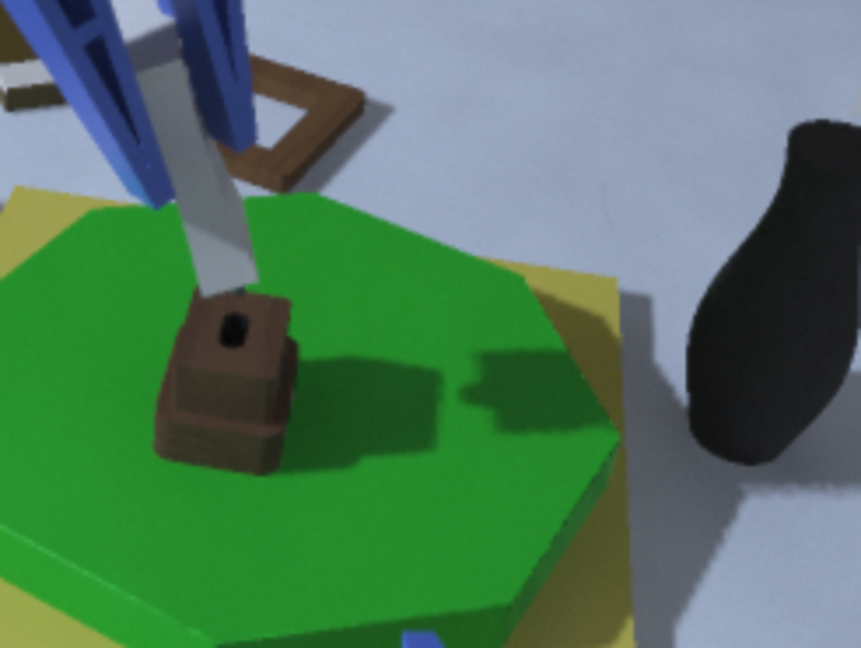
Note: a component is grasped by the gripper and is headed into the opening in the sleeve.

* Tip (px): (238, 288)
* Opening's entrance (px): (234, 330)
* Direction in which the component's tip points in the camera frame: [0.29, 0.71, 0.64]
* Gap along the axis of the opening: 7 mm
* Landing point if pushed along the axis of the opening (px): (234, 330)

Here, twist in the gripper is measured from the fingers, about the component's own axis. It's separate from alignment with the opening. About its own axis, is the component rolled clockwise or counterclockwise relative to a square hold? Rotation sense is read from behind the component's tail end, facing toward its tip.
Clockwise

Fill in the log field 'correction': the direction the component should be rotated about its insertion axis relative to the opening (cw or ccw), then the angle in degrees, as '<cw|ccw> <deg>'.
cw 16

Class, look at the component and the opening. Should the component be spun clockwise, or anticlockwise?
clockwise

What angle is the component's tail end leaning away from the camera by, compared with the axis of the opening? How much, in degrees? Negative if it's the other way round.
-4

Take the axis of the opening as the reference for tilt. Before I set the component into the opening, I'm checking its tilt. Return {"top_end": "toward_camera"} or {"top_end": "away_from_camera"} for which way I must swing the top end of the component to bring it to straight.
{"top_end": "away_from_camera"}

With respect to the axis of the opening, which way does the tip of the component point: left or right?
Right

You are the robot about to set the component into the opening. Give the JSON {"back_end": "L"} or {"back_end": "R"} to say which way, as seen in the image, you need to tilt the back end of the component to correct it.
{"back_end": "R"}
